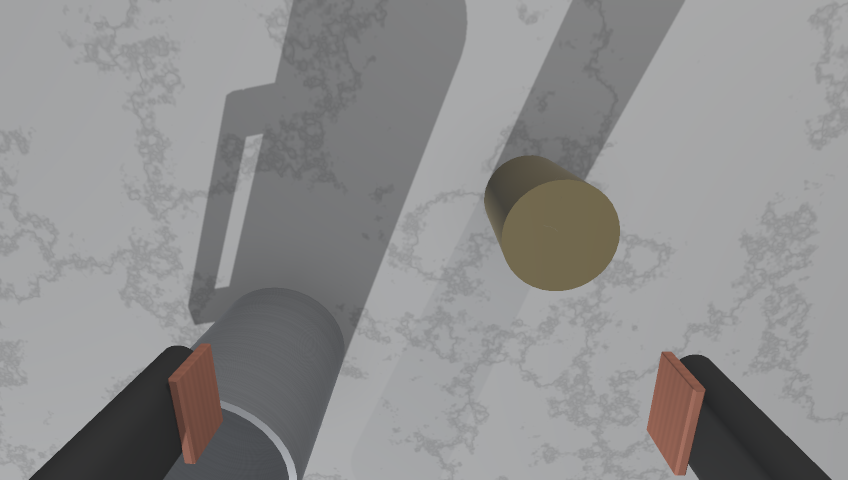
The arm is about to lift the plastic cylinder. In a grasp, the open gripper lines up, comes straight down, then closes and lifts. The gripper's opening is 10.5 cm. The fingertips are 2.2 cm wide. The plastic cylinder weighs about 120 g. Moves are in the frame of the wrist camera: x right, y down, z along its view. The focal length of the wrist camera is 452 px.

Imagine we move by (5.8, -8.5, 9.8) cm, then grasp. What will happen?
The fingers miss it, and close on air.

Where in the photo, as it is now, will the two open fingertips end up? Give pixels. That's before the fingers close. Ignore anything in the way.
(440, 130) and (671, 131)

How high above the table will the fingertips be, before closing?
4.0 cm
